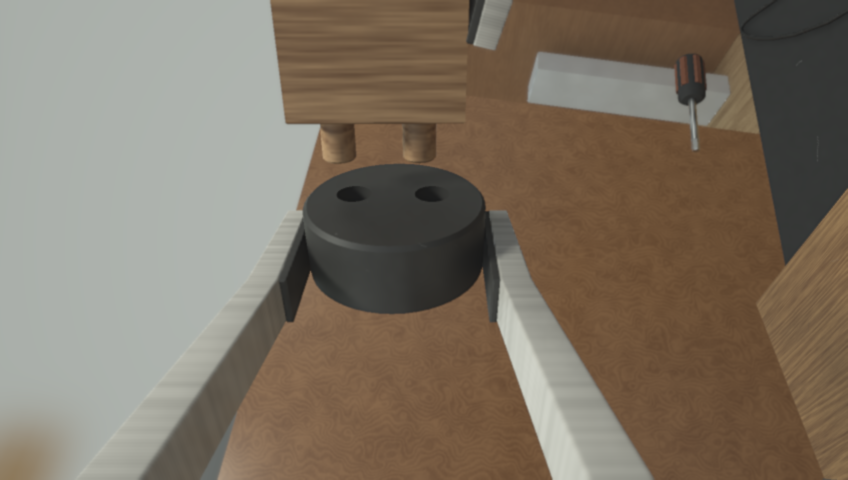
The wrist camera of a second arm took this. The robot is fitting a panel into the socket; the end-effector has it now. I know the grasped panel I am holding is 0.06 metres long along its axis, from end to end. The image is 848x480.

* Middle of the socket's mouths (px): (393, 193)
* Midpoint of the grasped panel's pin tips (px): (379, 158)
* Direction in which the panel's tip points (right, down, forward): [0.00, 0.88, 0.47]
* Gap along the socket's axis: 8 mm
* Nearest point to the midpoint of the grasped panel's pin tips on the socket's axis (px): (391, 162)
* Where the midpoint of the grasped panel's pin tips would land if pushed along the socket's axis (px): (381, 189)

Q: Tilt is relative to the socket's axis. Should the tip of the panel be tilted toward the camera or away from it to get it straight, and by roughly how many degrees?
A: Away from the camera, 4°

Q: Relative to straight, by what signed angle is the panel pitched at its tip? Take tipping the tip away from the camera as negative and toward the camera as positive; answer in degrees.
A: +4°

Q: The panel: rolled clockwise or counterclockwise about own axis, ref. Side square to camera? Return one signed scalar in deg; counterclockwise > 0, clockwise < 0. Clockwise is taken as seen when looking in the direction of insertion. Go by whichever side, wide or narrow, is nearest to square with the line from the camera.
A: -4

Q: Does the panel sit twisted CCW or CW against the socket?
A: It sits twisted 2° CCW.

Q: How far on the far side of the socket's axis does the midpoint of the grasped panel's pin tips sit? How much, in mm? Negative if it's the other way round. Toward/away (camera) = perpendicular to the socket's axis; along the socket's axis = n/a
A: 3

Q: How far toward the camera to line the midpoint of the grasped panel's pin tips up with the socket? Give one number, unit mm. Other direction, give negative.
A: 3

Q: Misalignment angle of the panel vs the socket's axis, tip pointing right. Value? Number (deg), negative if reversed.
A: -1
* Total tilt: 4°
